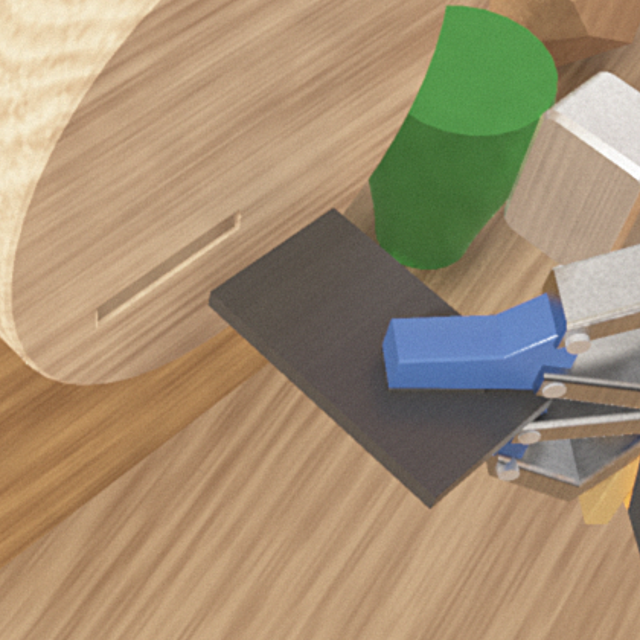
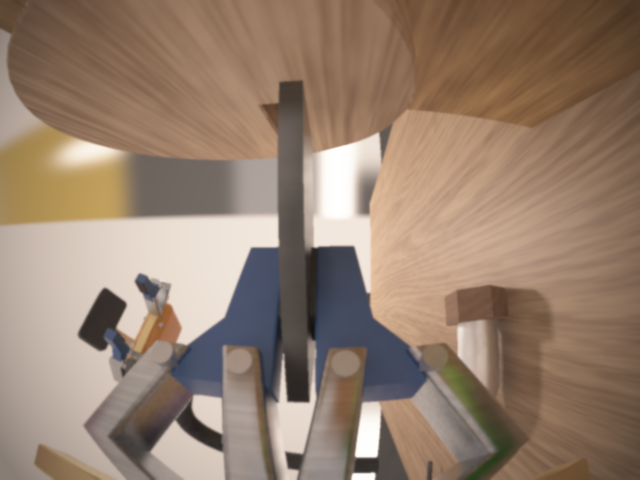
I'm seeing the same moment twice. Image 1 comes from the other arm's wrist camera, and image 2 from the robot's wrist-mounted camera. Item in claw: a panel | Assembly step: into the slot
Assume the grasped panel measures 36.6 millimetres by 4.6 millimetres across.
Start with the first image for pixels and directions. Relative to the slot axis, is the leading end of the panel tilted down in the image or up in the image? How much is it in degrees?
up, 1°
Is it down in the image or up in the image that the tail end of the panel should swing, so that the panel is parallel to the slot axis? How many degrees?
up, 1°
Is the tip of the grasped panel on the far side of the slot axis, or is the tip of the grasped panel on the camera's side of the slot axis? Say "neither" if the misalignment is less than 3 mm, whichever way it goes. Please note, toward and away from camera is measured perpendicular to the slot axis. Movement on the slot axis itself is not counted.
far side
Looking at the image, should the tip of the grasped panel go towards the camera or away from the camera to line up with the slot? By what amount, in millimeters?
towards, 19.5 mm
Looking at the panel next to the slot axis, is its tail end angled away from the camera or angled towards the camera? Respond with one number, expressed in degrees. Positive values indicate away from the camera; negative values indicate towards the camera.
2
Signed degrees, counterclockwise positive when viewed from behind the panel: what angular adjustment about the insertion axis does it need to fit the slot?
+3
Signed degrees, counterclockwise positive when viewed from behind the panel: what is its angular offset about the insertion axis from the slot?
-3
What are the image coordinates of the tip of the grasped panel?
(271, 254)
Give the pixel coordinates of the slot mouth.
(170, 266)
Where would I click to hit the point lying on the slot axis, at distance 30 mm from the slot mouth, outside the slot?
(275, 360)
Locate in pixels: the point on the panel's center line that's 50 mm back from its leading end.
(447, 409)
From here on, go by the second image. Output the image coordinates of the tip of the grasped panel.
(299, 117)
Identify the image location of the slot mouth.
(282, 128)
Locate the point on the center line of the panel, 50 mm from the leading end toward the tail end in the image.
(303, 319)
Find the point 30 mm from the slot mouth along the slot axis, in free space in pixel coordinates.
(280, 216)
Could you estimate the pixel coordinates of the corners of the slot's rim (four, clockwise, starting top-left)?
(260, 105), (278, 104), (298, 144), (285, 144)
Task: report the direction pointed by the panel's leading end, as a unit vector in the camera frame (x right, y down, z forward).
[-0.02, -1.00, -0.02]
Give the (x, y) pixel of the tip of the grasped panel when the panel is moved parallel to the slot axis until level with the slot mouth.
(300, 95)
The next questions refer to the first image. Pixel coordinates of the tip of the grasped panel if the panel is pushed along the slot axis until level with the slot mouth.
(250, 236)
